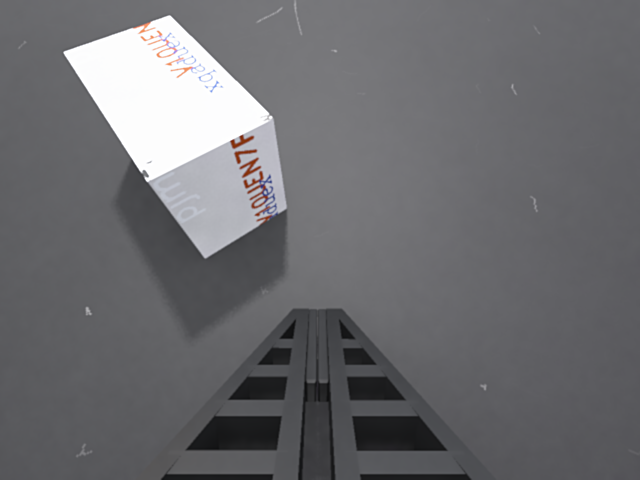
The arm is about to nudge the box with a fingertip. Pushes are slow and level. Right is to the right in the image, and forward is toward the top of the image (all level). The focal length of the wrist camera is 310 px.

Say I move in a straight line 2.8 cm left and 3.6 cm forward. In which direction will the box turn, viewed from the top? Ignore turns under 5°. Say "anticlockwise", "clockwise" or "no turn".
no turn
